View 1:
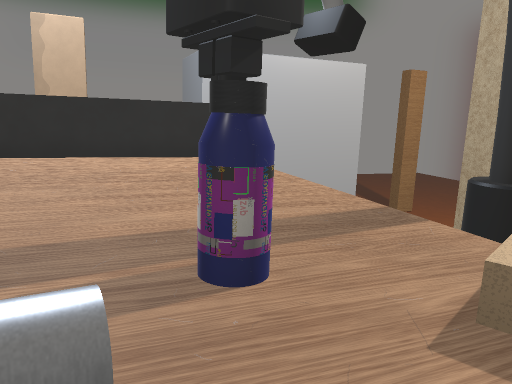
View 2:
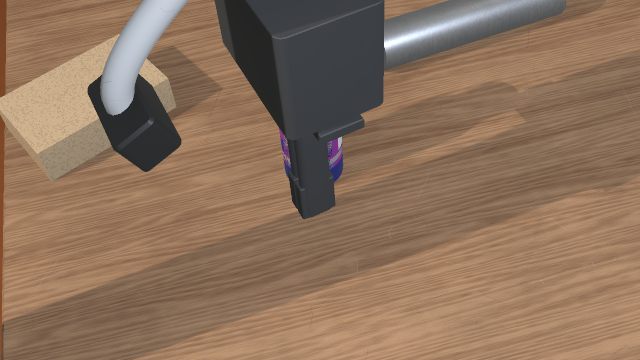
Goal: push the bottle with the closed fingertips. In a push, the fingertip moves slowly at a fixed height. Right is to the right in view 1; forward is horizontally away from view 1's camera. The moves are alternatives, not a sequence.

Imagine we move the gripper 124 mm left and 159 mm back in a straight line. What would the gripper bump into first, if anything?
Nothing

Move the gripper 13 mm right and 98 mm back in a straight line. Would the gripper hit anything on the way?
Yes

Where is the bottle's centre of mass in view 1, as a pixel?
[235, 190]
